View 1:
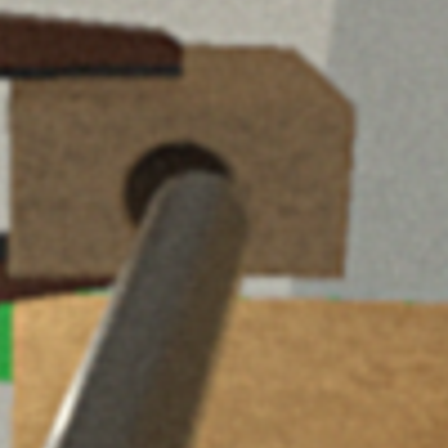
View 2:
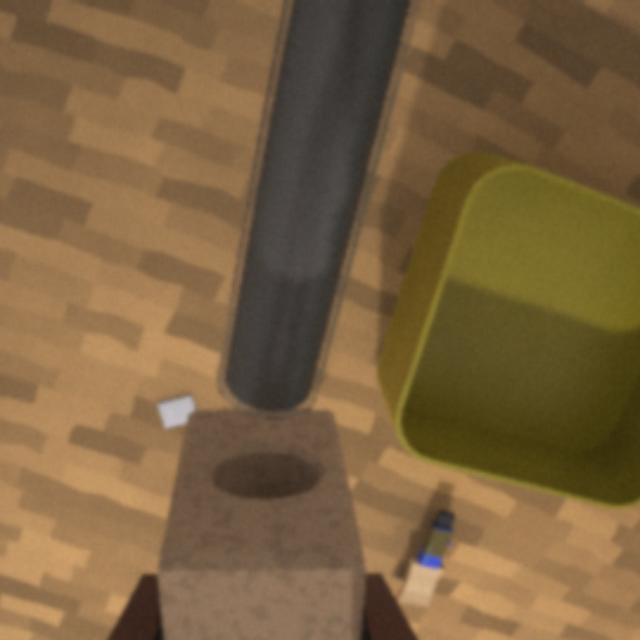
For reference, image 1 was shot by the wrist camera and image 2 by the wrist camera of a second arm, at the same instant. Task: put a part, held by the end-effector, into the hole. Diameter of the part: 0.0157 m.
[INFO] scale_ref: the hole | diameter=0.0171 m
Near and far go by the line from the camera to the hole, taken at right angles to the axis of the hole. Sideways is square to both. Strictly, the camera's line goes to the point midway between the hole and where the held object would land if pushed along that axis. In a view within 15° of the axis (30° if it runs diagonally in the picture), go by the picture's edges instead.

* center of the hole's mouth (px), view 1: (180, 196)
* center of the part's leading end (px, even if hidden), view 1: (203, 220)
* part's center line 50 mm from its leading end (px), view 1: (139, 401)
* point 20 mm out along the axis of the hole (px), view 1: (193, 234)
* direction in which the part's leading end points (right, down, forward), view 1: [0.23, -0.59, 0.78]
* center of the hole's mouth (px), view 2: (265, 469)
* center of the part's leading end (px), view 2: (266, 392)
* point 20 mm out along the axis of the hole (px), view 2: (265, 350)
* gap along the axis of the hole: 12 mm
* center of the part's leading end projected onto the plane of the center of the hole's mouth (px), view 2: (266, 463)
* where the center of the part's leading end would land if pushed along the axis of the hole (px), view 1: (195, 198)
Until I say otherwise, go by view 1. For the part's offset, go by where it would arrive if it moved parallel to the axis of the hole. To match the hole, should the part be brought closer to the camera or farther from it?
Closer
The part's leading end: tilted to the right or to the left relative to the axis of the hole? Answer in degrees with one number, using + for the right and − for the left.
17
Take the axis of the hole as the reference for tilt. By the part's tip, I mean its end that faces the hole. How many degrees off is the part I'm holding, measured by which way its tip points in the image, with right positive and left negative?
17°
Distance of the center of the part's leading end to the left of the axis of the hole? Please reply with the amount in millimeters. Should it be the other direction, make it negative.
-2
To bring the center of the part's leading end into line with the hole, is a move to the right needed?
no
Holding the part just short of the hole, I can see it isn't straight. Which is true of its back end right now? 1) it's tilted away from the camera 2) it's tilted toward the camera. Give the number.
1
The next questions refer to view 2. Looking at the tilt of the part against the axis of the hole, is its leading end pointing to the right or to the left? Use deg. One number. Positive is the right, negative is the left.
-9
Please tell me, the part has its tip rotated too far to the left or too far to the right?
Too far to the left.
